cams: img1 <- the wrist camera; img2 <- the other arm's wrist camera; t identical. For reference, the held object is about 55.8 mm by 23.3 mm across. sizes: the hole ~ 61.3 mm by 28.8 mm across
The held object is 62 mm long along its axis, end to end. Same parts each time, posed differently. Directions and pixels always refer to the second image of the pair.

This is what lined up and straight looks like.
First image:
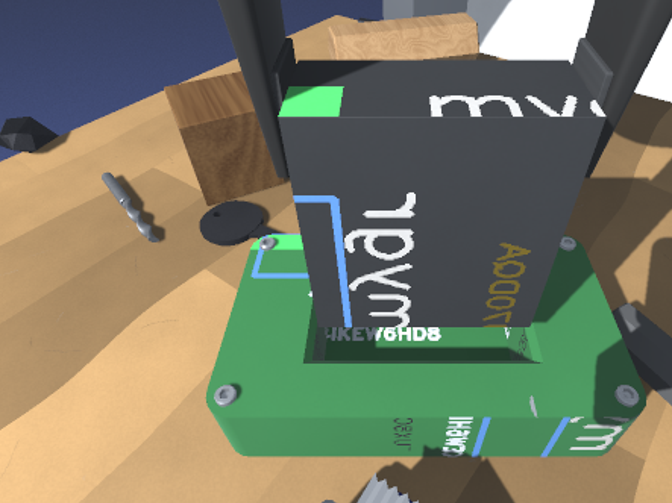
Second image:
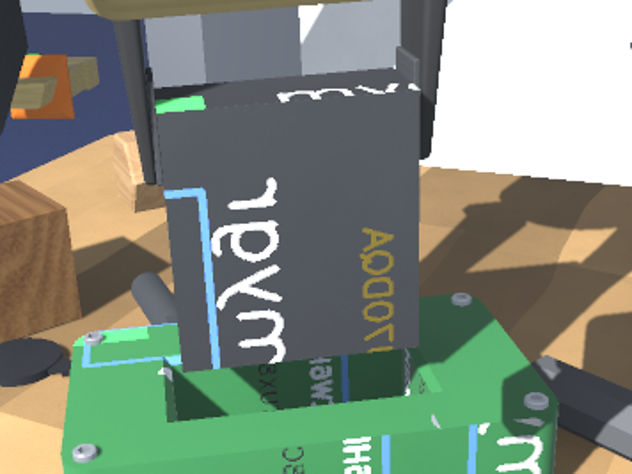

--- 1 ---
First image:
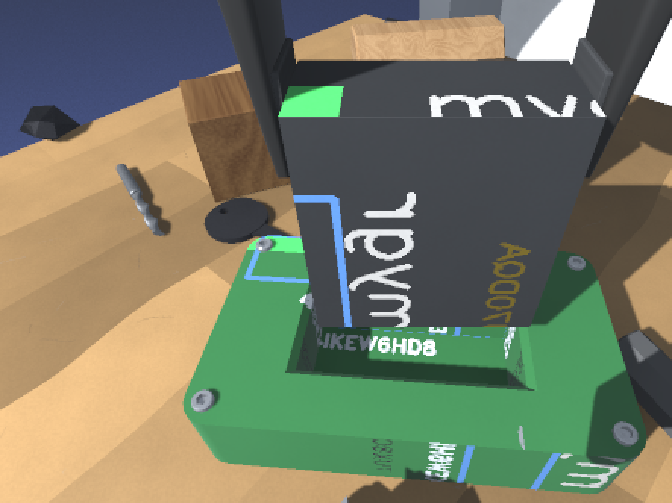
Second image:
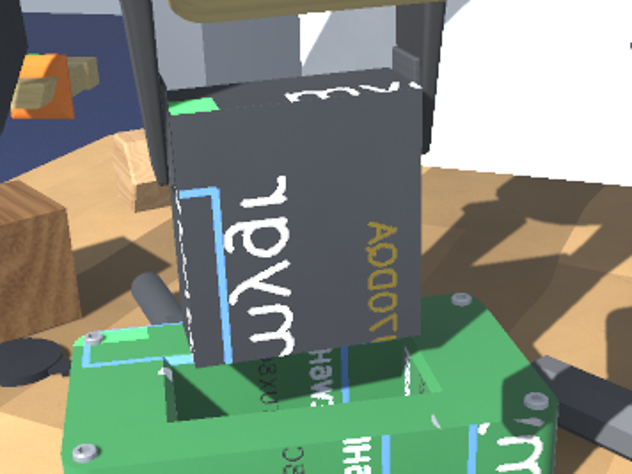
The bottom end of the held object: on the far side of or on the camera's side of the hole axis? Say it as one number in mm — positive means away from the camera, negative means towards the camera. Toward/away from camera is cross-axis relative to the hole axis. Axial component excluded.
6.9
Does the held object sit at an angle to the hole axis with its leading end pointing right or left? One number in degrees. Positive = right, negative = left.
0
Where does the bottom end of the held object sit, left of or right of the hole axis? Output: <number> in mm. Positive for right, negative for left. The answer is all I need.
1.3
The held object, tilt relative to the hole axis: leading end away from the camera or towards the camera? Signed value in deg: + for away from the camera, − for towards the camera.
0
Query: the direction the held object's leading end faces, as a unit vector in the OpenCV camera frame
[0.06, 0.92, 0.39]
